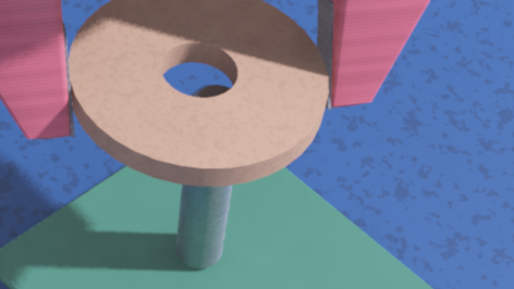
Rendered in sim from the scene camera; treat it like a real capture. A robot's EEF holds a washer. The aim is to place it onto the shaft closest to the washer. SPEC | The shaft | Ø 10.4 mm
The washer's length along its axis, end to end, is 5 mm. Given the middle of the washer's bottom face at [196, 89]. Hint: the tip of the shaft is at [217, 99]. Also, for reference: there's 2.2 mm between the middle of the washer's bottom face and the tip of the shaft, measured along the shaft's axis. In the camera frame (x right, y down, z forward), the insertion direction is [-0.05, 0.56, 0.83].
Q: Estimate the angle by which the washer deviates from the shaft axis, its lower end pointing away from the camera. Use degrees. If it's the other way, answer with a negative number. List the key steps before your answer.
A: If it were straight, the washer would be seen about 44° from end-on
It's seen about 46° from end-on
Its upper end leans 46 - 44 = 2° further from the camera, so its lower end points nearer to the camera
Answer: -2
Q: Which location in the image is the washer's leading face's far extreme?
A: [206, 4]
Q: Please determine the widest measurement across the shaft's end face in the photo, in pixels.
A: 41
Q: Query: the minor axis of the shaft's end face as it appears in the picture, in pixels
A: 30
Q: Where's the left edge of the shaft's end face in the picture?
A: [197, 97]
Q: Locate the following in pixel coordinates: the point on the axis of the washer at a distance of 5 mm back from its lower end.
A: [199, 69]
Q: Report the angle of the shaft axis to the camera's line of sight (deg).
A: 44
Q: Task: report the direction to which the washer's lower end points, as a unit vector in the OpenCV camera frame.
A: [-0.09, 0.57, 0.81]
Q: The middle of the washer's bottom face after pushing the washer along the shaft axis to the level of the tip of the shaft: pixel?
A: [195, 97]
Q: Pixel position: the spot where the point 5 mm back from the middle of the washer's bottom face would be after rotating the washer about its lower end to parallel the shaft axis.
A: [198, 70]
